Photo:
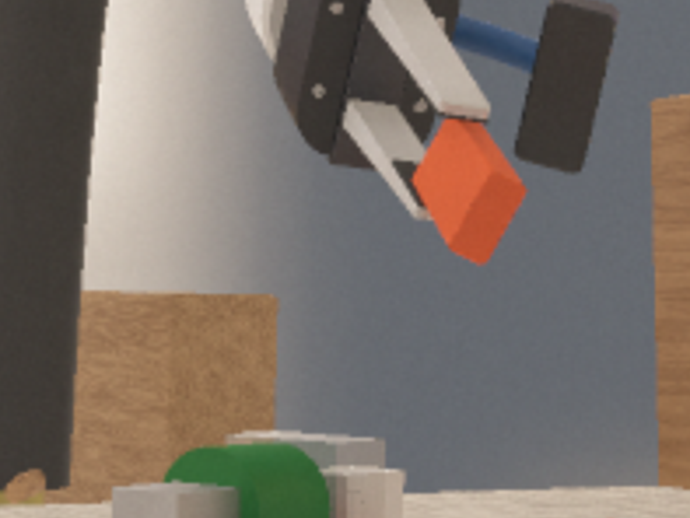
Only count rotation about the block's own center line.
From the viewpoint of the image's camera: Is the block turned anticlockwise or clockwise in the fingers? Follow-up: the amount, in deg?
Clockwise, 17°
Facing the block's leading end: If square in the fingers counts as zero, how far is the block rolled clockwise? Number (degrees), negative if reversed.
17
